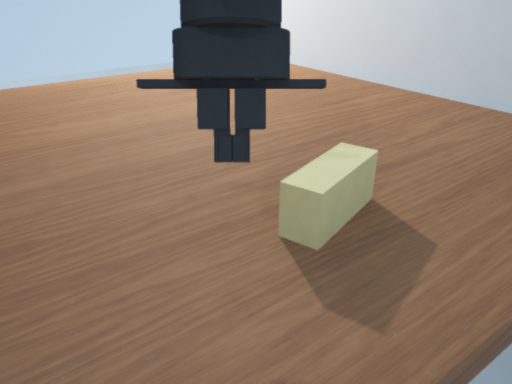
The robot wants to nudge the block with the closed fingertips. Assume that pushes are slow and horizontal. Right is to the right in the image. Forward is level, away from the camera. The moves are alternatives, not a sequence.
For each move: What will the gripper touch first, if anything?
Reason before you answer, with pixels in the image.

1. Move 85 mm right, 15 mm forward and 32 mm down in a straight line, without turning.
Path of the gripper's tip: (232, 160) to (339, 191)
Height above the table: 79 mm to 46 mm
After 68 mm, a finger hits the block at (313, 181).
Answer: The block

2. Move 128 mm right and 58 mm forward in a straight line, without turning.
Path of the gripper's tip: (232, 160) to (385, 135)
Height above the table: 79 mm to 79 mm
Nothing is in the way.
Answer: Nothing

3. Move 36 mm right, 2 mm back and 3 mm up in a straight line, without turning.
Path of the gripper's tip: (232, 160) to (281, 158)
Height above the table: 79 mm to 81 mm
Nothing is in the way.
Answer: Nothing
